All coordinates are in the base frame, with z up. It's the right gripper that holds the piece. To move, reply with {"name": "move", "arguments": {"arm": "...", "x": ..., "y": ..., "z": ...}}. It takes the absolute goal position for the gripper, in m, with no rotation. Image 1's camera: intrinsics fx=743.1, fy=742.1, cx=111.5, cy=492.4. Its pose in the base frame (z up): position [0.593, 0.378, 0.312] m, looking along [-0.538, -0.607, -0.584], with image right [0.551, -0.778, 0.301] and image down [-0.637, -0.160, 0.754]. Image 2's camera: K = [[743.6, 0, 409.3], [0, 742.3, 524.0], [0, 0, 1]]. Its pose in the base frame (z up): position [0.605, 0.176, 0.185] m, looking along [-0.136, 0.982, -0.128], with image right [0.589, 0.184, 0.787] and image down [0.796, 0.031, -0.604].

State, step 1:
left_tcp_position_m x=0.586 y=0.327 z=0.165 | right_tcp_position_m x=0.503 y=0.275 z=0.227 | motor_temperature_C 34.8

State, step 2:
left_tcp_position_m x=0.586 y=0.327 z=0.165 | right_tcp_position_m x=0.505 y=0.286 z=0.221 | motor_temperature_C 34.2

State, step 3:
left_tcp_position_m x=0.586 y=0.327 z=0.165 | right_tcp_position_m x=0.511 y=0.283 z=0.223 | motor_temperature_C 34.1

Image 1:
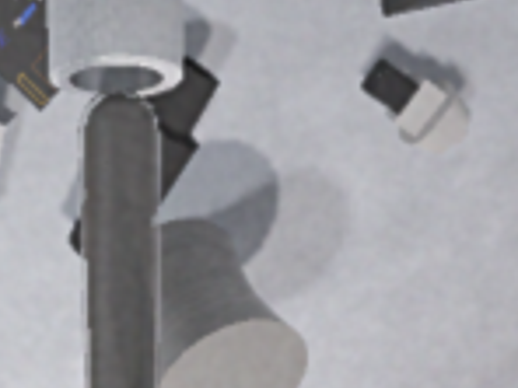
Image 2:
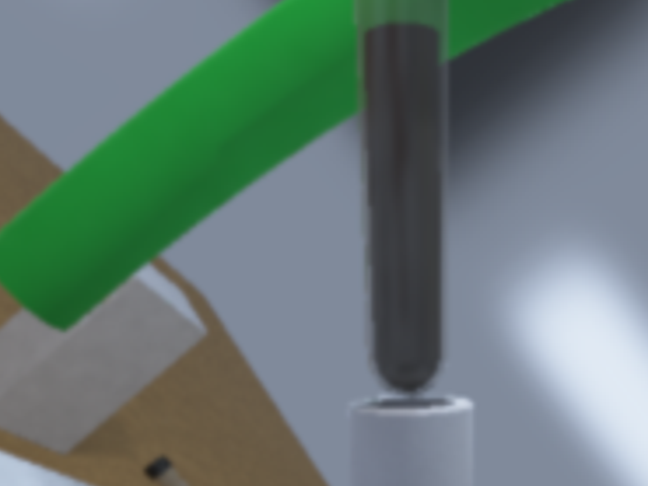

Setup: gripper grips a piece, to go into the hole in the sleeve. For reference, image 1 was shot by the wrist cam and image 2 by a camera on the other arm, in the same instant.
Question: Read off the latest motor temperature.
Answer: 34.1 C

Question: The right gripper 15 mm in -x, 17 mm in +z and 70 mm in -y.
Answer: {"name": "move", "arguments": {"arm": "right", "x": 0.496, "y": 0.213, "z": 0.240}}

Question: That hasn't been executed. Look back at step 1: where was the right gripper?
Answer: x=0.503 y=0.275 z=0.227
